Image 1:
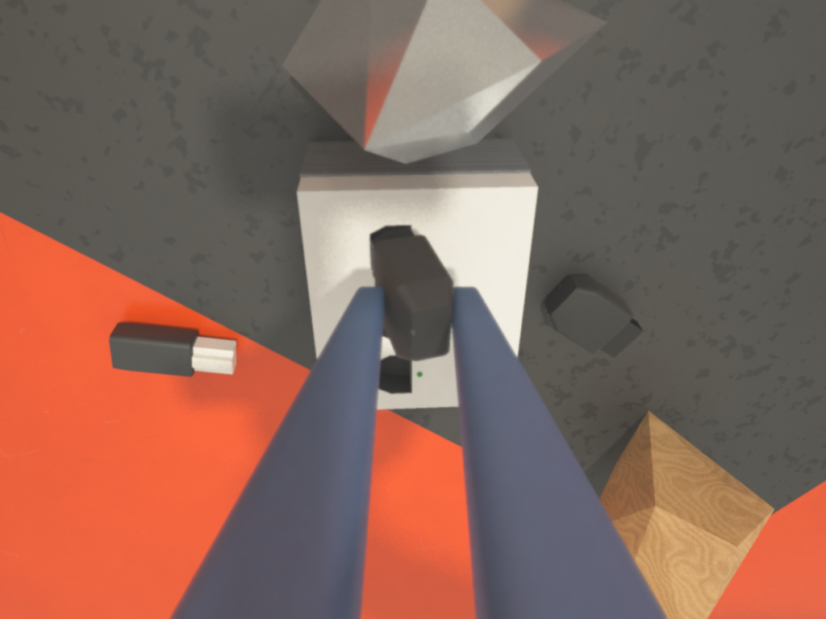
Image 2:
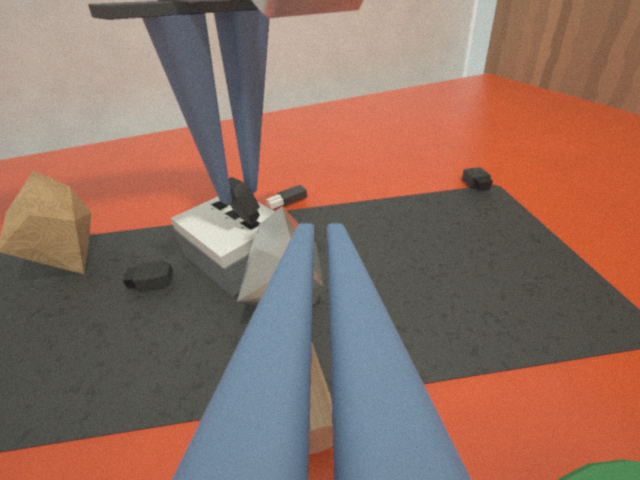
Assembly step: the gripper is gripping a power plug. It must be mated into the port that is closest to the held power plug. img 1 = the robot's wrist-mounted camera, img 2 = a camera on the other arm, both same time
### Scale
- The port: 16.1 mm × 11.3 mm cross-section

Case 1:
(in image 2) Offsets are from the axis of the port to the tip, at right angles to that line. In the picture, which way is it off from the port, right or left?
right
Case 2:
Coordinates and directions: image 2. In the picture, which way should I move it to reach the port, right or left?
left
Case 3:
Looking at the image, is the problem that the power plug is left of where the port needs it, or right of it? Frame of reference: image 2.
It's right of it.
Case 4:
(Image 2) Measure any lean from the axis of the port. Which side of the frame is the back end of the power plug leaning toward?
Left
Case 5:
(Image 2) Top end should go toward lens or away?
away
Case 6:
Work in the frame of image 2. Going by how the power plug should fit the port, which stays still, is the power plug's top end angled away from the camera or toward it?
The top end is angled 3 degrees toward the camera.
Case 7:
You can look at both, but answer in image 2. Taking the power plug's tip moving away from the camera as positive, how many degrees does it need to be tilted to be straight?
-3°
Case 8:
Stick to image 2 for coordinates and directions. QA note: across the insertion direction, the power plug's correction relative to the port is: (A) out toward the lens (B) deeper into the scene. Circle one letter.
B
